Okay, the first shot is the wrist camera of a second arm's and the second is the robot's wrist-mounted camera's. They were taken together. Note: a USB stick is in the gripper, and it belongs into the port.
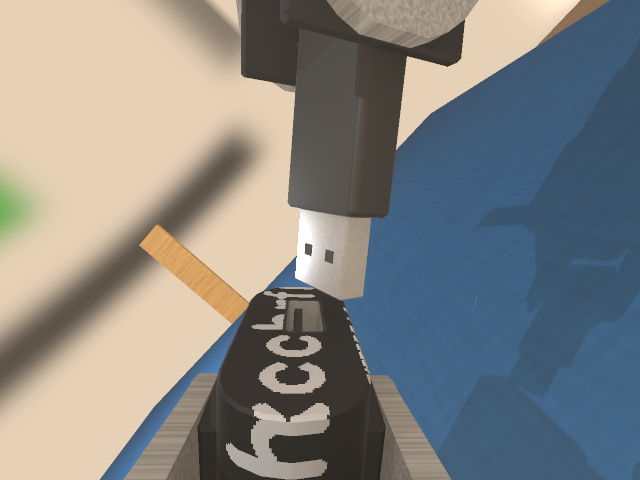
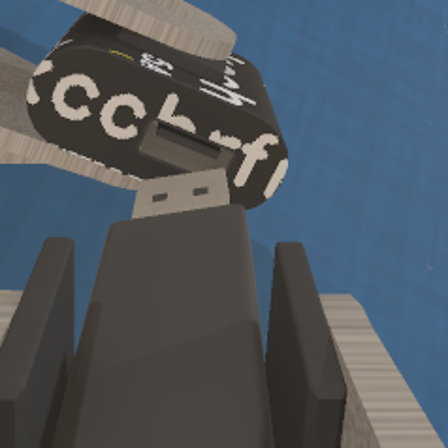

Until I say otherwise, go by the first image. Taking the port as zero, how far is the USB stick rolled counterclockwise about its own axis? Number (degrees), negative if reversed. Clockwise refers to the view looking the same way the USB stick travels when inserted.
+34
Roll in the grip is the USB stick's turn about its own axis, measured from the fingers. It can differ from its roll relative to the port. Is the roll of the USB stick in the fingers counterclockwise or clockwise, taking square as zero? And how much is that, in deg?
Counterclockwise, 12°
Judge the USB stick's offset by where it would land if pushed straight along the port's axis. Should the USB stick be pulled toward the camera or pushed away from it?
pulled
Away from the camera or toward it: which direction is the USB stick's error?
Away from the camera.
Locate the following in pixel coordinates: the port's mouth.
(304, 314)
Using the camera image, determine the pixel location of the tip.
(326, 287)
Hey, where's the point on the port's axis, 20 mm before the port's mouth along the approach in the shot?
(309, 183)
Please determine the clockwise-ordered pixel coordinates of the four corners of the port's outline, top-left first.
(288, 300), (318, 301), (323, 332), (285, 331)
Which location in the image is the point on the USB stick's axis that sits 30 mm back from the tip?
(345, 86)
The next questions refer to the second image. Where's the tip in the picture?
(184, 187)
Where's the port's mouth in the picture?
(186, 151)
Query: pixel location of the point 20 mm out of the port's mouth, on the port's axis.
(184, 224)
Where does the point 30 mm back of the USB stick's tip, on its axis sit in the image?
(173, 348)
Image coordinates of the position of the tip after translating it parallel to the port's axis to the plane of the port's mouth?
(184, 175)
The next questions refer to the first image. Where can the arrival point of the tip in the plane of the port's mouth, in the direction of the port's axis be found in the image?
(325, 311)
